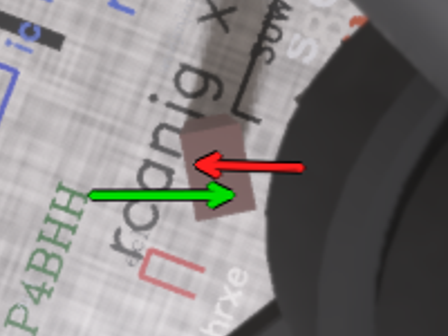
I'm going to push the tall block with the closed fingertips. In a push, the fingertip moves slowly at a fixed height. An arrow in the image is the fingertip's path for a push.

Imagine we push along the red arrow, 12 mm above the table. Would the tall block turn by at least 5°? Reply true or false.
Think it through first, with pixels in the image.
The push goes from (300, 167) to (199, 164).
In the image, it goes mostly left.
The center of mass is at (213, 156). Projected to the push's height, it's at (211, 148).
The push's line passes below the center of mass.
Pushing left, below the center of mass, turns it clockwise.
Answer: true
